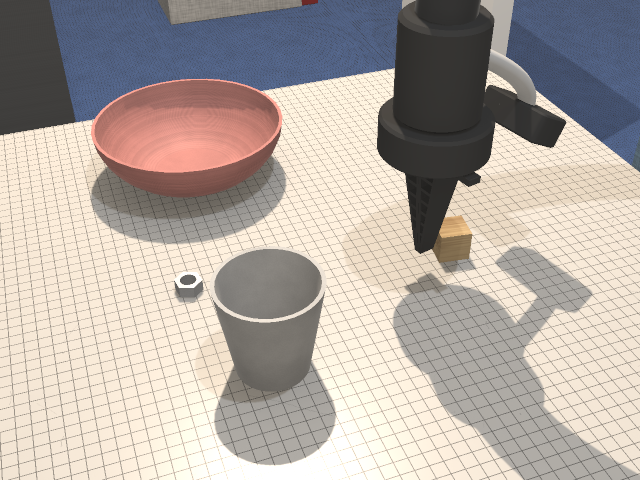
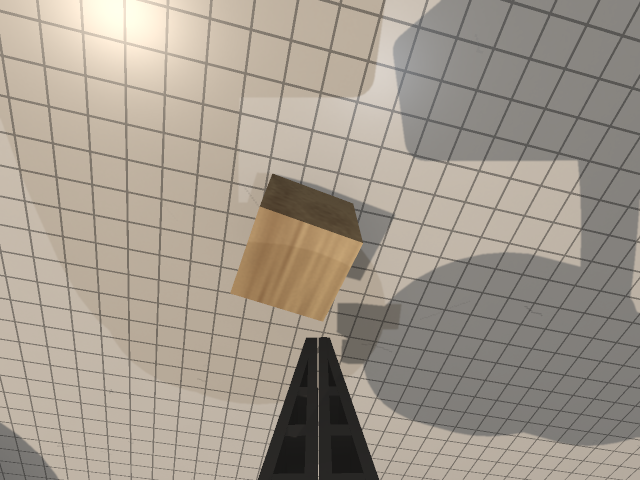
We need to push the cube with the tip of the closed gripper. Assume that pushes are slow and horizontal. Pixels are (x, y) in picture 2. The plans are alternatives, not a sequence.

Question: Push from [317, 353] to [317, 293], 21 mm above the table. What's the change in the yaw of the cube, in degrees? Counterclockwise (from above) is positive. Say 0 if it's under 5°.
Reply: 18

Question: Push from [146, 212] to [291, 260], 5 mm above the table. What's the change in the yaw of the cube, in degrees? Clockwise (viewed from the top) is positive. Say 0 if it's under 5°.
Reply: -39

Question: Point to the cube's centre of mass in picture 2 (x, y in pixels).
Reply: [296, 244]

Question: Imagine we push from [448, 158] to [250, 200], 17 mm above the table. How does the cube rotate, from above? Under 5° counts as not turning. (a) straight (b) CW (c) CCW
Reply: c

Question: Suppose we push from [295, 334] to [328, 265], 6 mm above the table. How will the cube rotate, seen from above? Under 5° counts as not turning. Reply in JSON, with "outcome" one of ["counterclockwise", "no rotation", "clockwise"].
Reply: {"outcome": "counterclockwise"}

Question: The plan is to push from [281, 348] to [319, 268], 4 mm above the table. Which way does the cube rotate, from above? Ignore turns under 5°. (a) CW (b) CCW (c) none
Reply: b

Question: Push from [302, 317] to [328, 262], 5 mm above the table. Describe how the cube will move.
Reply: It slides, and turns counterclockwise by about 30° (seen from above).
